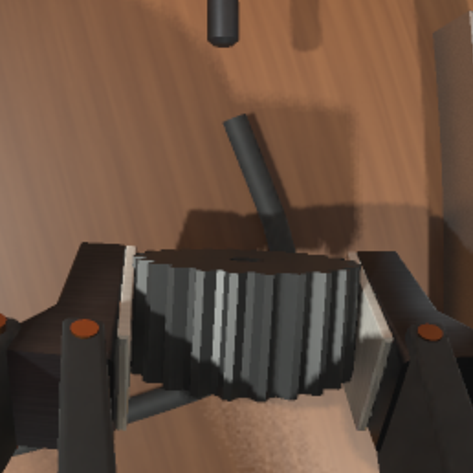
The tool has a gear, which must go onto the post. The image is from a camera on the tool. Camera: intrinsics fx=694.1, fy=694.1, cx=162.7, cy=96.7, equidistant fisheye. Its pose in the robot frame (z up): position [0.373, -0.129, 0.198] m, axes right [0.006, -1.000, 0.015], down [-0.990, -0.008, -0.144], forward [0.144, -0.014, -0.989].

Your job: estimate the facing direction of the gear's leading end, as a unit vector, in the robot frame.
[1.00, -0.04, 0.02]
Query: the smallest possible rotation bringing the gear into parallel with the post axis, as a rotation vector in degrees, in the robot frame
[0, 1, 2]
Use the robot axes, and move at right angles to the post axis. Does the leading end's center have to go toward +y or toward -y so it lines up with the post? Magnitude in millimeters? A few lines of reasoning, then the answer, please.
Move to the right ≈ -4.5 mm, along [0.00, -0.99, 0.12]
Move further from the camera ≈ 2.4 mm, along [0.00, -0.12, -0.99]
y: -4.5 × -0.99 + 2.4 × -0.12 = 4.2 mm
=> 4.2 mm +y
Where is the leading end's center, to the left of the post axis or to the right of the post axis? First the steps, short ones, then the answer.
Leading end at (246, 259), post at (223, 45)
Gap along the axis ≈ 42.9 mm
Pushed straight on, it lands at (245, 42)
Its miss has a component of 22.5 px to the right
Scale that way ≈ 4.95 px/mm
Offset = 22.5 / 4.95 = 4.5 mm
=> Right
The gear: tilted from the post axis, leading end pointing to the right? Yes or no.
Yes
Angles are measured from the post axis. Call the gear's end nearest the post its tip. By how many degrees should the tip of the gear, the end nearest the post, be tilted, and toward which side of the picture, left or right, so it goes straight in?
2° to the left
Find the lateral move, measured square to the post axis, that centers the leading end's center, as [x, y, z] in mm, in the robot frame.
[0.0, 4.2, -3.0]
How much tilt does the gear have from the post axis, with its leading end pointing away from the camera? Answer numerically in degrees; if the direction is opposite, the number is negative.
-1
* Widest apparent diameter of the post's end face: 21 px
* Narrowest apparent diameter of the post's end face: 5 px
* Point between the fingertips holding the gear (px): (237, 295)
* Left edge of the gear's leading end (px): (145, 254)
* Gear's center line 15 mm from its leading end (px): (242, 334)
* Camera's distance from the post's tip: 14.1 cm
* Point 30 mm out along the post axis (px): (224, 193)
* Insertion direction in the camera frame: [0.01, -0.99, 0.14]
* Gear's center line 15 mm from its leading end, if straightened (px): (246, 335)
